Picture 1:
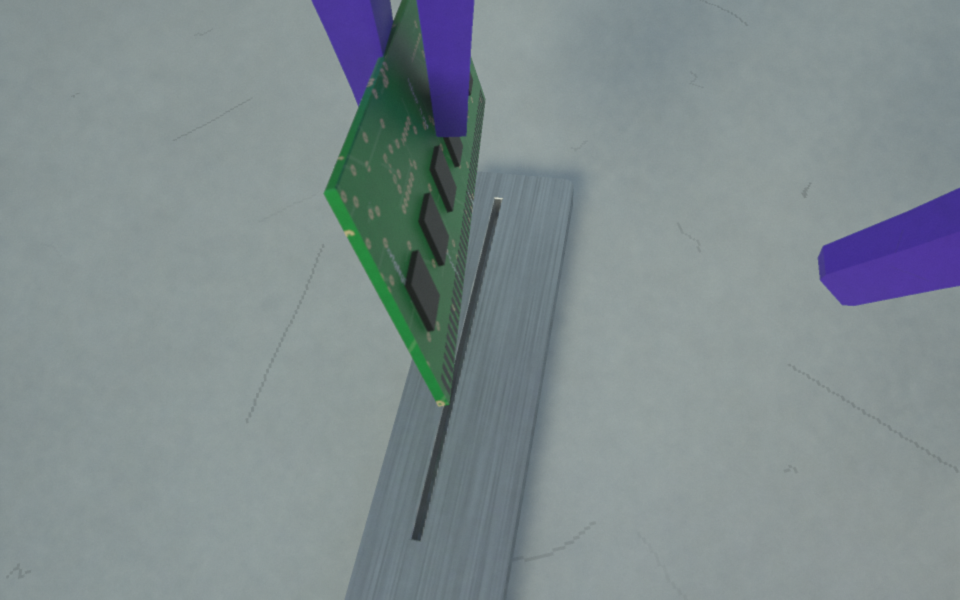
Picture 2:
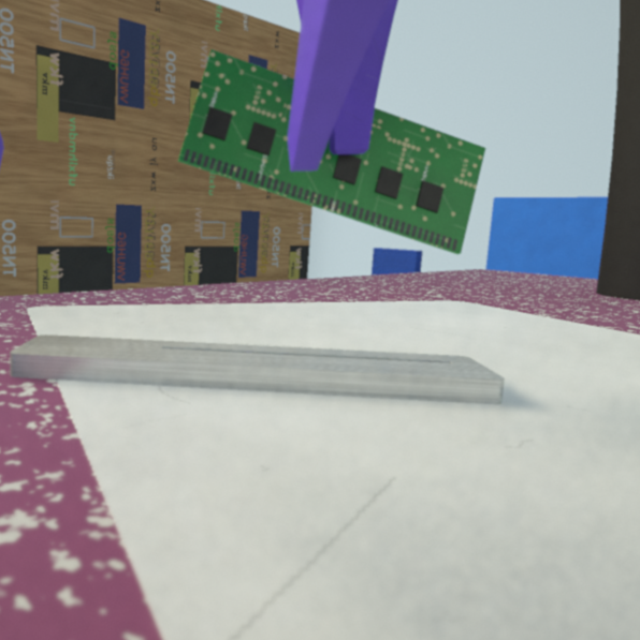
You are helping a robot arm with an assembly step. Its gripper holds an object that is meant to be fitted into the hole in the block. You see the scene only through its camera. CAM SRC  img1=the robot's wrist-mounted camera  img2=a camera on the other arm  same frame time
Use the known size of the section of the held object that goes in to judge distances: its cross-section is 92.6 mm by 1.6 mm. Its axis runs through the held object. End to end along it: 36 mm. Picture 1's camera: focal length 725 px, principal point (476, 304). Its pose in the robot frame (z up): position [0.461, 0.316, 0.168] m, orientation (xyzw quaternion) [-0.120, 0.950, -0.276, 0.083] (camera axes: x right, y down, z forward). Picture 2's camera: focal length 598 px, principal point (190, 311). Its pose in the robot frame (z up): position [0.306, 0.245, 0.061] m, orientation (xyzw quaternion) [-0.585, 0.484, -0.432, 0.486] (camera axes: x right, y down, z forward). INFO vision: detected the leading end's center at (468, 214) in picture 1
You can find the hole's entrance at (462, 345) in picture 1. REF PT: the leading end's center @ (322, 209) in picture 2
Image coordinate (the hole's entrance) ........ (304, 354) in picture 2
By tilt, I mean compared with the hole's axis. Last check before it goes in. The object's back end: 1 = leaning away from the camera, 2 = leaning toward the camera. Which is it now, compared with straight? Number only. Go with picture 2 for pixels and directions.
1
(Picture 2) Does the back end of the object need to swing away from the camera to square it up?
No
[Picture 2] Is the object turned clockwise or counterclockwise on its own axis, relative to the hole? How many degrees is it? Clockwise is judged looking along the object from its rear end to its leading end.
11.1° counterclockwise
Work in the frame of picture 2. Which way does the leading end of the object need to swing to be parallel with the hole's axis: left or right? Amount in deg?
10.6° right
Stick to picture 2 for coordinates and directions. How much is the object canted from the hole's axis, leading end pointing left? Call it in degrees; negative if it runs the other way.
10.6
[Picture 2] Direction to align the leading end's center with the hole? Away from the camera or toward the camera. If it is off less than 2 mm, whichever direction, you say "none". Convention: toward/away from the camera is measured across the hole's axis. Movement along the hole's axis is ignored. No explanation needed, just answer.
Away
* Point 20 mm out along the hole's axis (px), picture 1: (452, 299)
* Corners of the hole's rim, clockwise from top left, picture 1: (493, 203), (500, 204), (422, 531), (413, 529)
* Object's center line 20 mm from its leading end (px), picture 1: (430, 119)
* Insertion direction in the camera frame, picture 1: [0.09, 0.54, 0.83]
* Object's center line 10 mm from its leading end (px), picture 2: (331, 178)
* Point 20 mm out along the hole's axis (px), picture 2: (308, 294)
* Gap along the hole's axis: 47 mm
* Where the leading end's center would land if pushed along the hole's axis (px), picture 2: (312, 359)
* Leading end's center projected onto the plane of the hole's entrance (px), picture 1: (488, 341)
